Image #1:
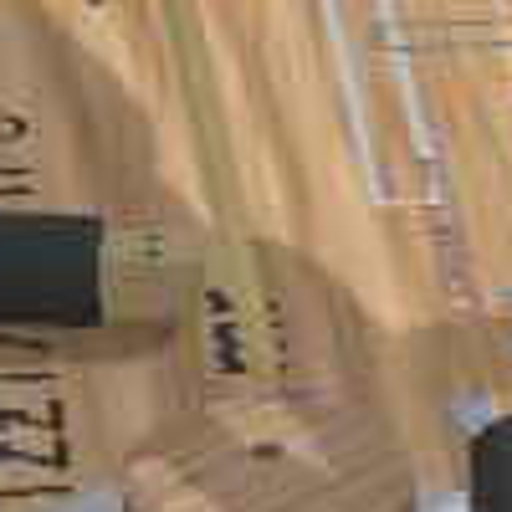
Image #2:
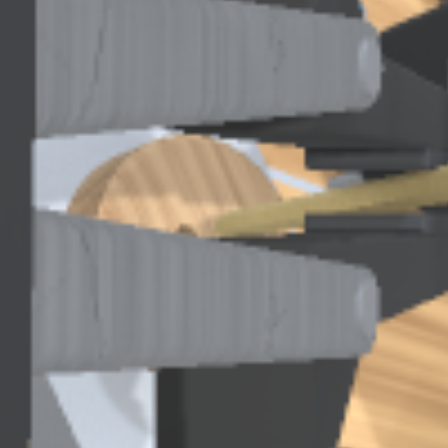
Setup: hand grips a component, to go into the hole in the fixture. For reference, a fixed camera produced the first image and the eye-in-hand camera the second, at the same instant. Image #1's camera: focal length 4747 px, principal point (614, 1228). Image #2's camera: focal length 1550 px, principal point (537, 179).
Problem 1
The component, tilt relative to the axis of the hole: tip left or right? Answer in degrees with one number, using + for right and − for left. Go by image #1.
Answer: 11
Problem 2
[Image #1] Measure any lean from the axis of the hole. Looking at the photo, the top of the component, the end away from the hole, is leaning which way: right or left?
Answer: left
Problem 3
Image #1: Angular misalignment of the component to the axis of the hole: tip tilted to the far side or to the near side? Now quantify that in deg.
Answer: Near side, 11°
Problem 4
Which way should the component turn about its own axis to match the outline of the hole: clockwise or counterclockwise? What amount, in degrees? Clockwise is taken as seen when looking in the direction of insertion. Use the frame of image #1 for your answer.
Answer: Can't tell exactly from this view: somewhere between 13° clockwise and 30° counterclockwise. A closer look or another angle would help.
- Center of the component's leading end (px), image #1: (264, 371)
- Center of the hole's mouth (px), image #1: (267, 450)
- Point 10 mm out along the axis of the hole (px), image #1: (265, 366)
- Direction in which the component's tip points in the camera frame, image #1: [0.18, 0.87, 0.46]
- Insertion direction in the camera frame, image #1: [-0.03, 0.79, 0.62]
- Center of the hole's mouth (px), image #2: (188, 239)
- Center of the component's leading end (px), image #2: (226, 226)
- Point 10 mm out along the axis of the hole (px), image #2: (230, 225)
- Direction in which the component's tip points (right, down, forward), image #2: [-0.52, 0.09, 0.85]
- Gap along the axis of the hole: 9 mm
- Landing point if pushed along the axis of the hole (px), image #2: (187, 239)
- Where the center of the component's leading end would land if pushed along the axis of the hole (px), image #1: (266, 449)
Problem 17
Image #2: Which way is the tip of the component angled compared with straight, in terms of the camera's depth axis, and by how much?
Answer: Away from the camera, 16°
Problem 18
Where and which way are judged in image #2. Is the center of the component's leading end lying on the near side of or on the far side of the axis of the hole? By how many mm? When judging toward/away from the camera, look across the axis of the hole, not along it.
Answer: 0 mm
